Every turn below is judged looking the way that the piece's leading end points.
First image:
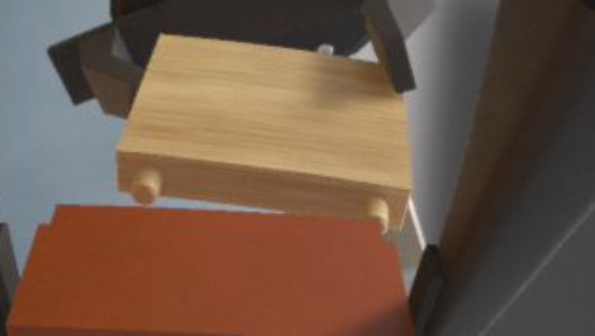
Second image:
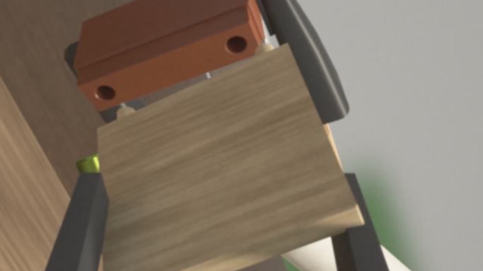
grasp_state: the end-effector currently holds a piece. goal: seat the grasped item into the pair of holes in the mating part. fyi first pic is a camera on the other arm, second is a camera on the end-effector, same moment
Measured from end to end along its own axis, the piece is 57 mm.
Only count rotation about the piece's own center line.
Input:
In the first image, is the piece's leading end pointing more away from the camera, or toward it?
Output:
toward

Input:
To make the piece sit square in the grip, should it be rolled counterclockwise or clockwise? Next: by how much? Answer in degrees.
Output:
23° clockwise

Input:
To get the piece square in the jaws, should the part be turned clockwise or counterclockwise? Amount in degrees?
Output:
23° clockwise
